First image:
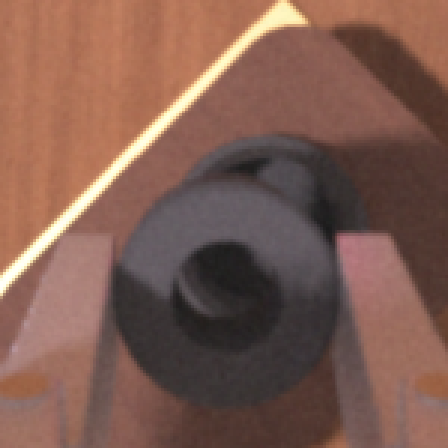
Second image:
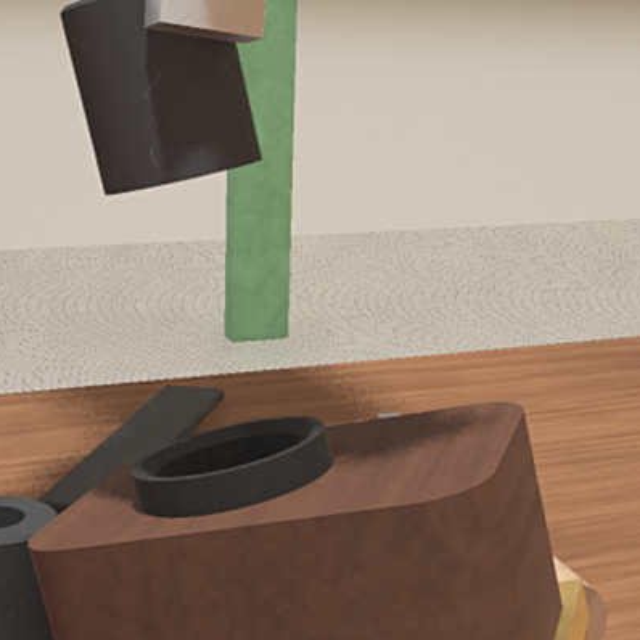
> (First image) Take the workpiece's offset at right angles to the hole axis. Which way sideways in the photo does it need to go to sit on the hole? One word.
right
